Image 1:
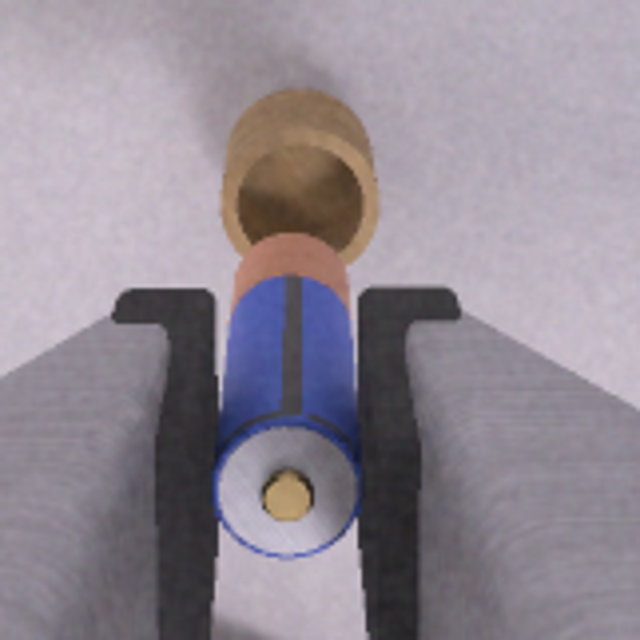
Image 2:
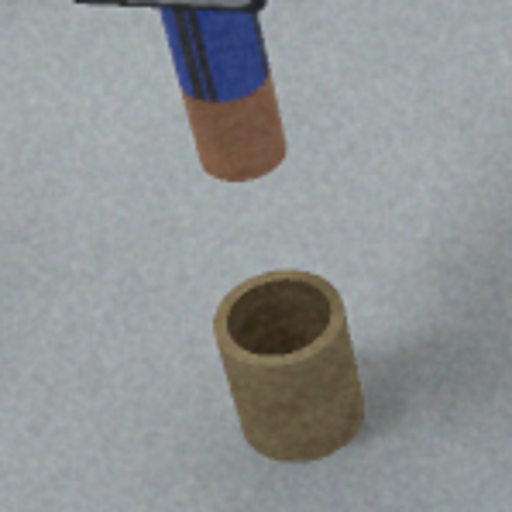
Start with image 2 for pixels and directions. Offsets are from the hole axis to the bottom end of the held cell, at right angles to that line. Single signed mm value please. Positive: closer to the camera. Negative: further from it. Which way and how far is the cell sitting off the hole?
-0.9

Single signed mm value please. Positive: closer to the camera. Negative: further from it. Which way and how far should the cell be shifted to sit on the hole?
0.9

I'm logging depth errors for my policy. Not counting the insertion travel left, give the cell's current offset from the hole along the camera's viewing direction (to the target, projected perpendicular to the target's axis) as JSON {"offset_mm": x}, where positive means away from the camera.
{"offset_mm": 0.9}
